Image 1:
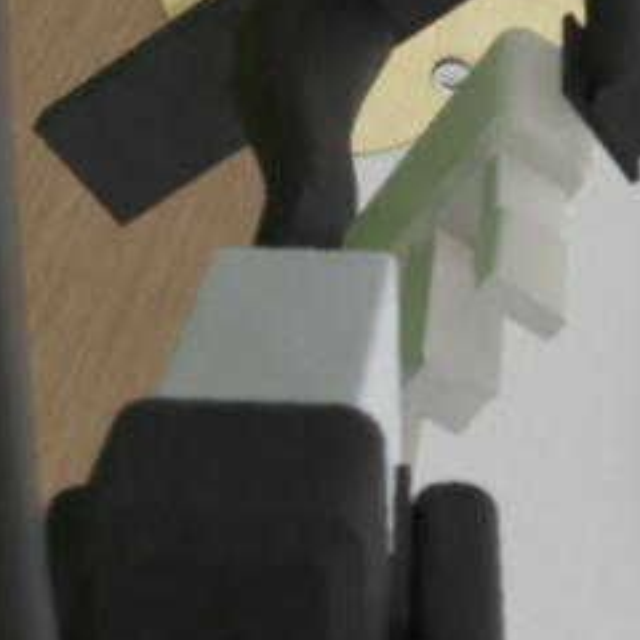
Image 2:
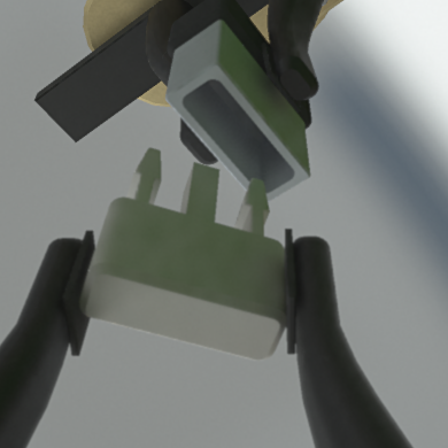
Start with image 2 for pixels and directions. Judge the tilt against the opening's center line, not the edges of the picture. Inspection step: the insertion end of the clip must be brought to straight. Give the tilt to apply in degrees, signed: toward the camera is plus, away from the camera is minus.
3°
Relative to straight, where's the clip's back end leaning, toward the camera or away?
It's leaning toward the camera.
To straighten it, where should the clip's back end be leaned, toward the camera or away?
It should be leaned away from the camera.
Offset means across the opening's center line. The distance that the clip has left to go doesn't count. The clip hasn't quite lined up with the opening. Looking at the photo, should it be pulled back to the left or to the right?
It should be pulled back to the right.
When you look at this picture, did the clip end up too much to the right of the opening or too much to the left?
left
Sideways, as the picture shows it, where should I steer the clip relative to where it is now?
Further right
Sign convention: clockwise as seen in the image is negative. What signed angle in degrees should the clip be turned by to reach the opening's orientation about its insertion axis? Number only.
-35
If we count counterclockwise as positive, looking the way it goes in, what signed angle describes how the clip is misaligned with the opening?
35°
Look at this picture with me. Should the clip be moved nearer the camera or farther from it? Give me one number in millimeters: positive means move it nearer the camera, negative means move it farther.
+5.2 mm
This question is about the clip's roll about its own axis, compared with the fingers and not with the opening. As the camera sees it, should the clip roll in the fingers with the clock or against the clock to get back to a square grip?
against the clock
